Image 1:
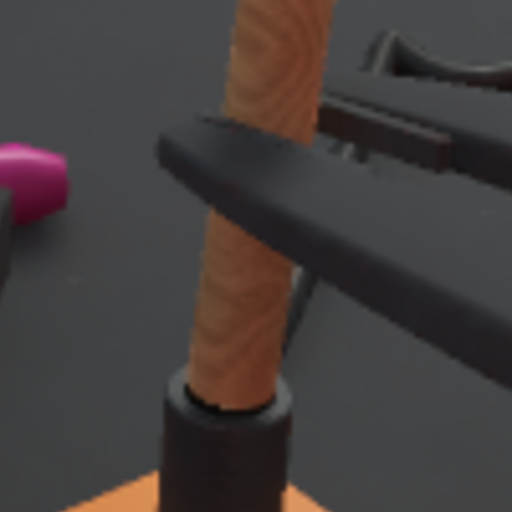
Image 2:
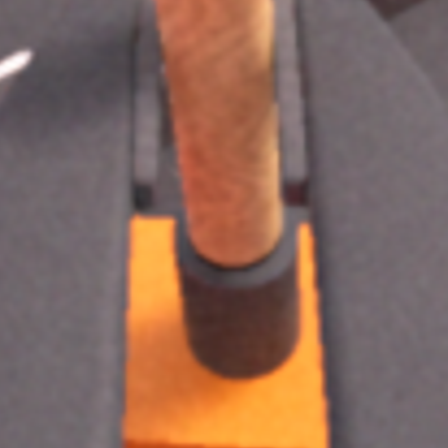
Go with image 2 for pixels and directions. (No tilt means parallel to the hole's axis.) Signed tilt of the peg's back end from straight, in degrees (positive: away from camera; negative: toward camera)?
-4°
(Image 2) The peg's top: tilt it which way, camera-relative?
Away from the camera.
